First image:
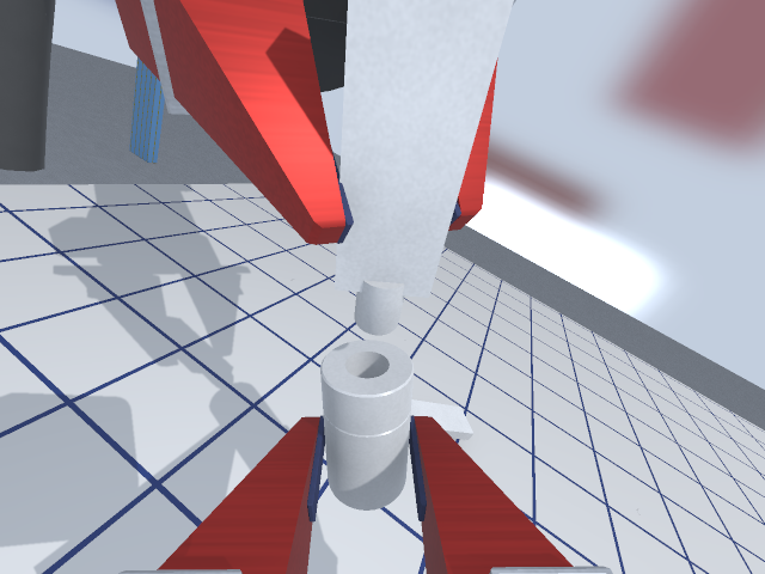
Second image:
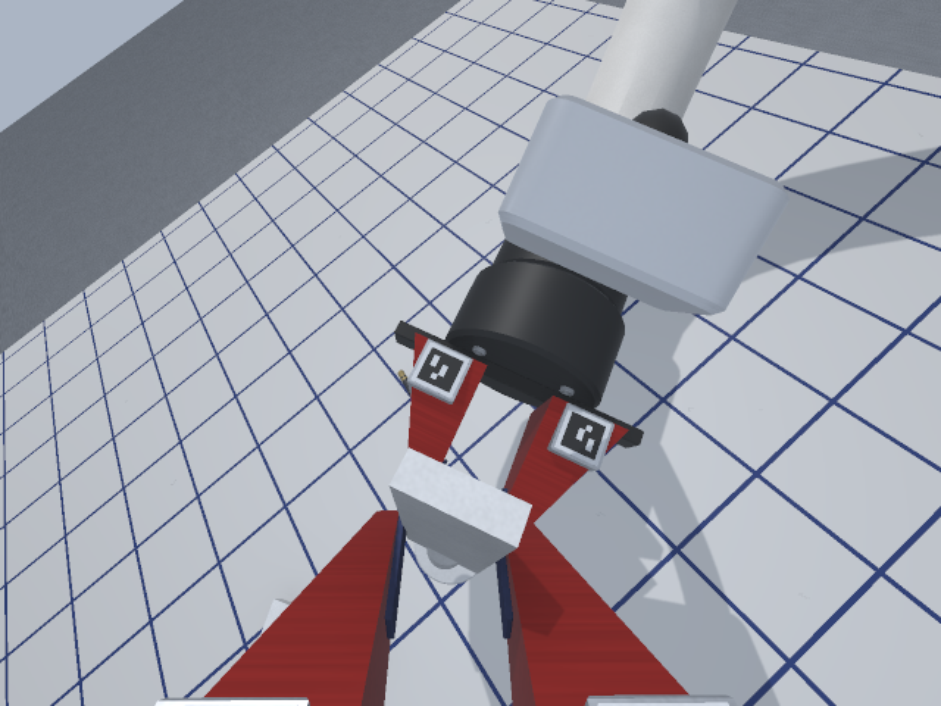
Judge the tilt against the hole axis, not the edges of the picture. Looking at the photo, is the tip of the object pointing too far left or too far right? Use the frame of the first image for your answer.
It's pointing too far left.
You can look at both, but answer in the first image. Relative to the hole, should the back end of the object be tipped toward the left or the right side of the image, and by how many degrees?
Toward the left side, 6 degrees
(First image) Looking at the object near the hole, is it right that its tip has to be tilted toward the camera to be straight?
Yes
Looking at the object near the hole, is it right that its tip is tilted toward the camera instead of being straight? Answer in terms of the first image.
No
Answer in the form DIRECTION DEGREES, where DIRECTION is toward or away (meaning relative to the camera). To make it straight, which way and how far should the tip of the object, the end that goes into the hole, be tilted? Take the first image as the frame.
toward 16
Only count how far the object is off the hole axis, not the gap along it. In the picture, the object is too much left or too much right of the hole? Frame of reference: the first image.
Too much right
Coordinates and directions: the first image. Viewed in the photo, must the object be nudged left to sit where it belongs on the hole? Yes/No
Yes
